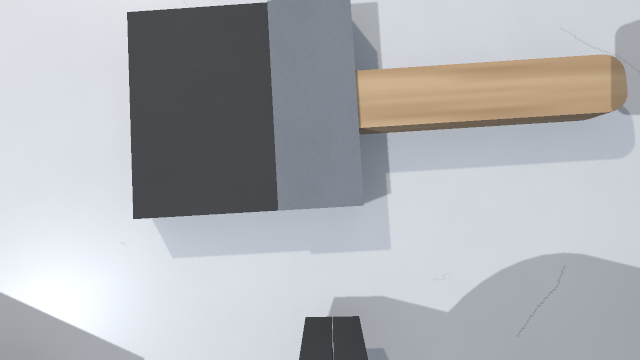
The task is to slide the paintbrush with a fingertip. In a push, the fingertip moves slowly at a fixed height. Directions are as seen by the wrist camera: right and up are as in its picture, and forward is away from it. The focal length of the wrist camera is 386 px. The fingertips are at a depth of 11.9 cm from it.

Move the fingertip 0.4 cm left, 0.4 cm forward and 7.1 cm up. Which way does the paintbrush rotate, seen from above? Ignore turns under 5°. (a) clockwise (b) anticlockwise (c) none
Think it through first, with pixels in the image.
The push goes from (332, 335) to (318, 108).
In the image, it goes mostly up.
The center of mass is at (319, 106).
The push's line passes through the center of mass.
Pushing up, through the center of mass, slides it with almost no turn.
Answer: c

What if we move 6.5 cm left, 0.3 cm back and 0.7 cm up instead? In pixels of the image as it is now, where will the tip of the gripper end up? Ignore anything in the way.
(115, 316)

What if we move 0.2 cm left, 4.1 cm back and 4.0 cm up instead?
(328, 221)

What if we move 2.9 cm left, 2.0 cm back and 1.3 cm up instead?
(222, 315)

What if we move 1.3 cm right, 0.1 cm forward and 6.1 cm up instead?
(373, 137)
